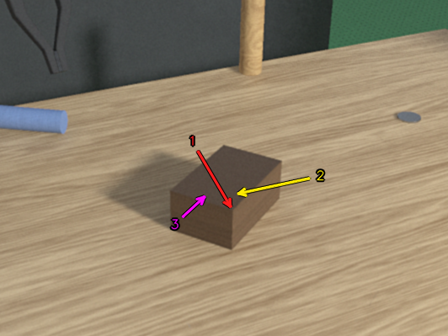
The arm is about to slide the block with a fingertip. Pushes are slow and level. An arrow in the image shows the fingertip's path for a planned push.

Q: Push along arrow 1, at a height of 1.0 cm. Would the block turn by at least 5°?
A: Yes
